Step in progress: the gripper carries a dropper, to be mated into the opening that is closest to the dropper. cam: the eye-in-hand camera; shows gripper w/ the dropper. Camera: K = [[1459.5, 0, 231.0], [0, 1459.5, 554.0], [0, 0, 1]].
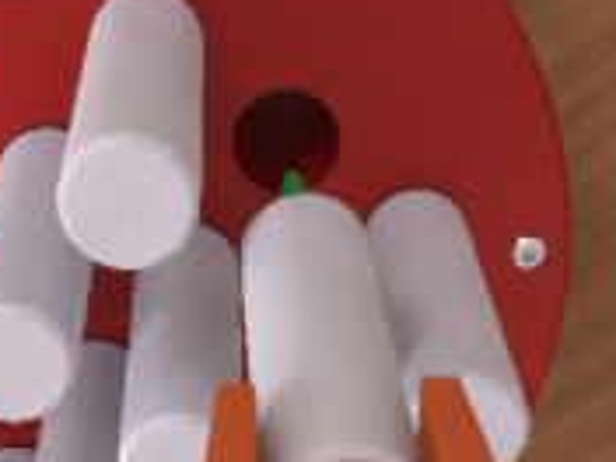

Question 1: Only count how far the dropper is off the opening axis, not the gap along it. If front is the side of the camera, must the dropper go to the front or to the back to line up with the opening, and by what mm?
To the back, 2.2 mm.
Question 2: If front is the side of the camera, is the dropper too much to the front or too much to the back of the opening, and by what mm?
Too much to the front, 2.2 mm.
